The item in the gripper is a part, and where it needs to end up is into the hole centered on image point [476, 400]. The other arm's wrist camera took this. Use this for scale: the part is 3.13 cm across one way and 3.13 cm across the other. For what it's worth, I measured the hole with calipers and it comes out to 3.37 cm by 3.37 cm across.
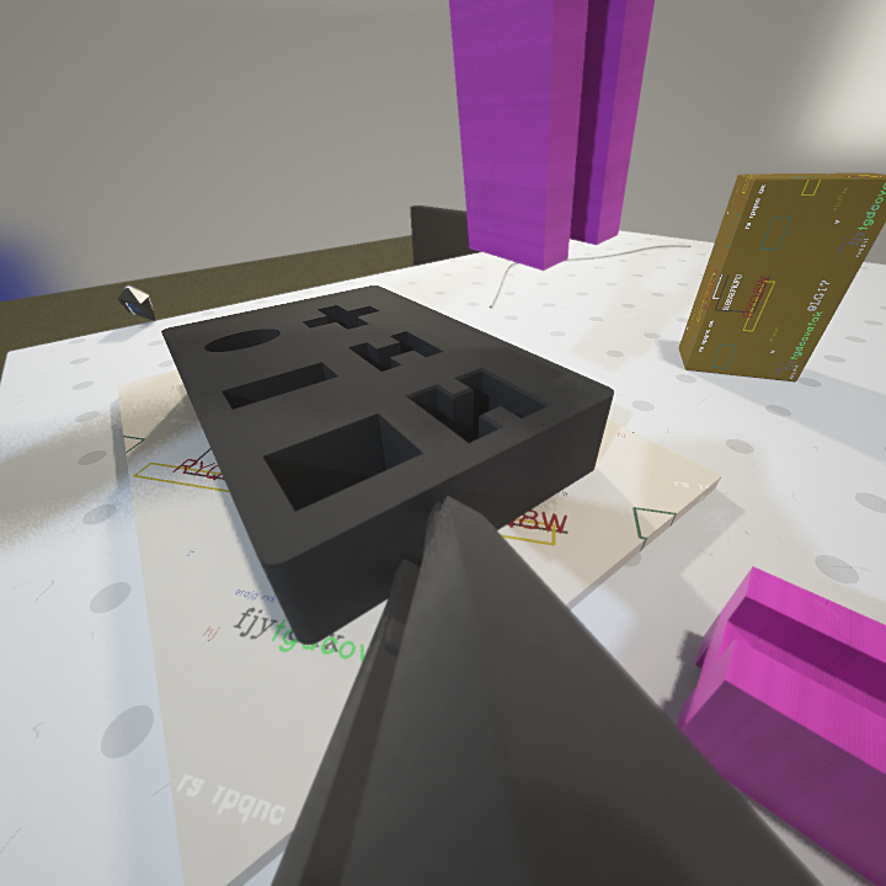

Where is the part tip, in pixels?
(541,242)
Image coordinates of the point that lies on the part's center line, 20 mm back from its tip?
(543,164)
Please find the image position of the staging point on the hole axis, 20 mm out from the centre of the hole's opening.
(477,344)
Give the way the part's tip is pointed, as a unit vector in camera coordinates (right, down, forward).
[0.13, 0.71, 0.69]
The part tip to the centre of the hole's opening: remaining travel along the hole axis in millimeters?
45.9 mm
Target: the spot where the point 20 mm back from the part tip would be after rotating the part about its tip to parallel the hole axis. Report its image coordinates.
(549,162)
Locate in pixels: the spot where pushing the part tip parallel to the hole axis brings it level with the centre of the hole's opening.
(526,376)
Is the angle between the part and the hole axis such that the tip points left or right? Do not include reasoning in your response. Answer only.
right
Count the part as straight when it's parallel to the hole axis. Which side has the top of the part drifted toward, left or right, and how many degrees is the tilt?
Left, 5°
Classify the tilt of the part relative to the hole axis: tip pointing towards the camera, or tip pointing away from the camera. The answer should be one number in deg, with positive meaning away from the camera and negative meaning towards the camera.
8
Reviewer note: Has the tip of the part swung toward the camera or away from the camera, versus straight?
The tip has swung 8° away from the camera.
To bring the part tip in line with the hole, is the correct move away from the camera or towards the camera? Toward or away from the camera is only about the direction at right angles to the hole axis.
towards
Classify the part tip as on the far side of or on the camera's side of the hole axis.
far side
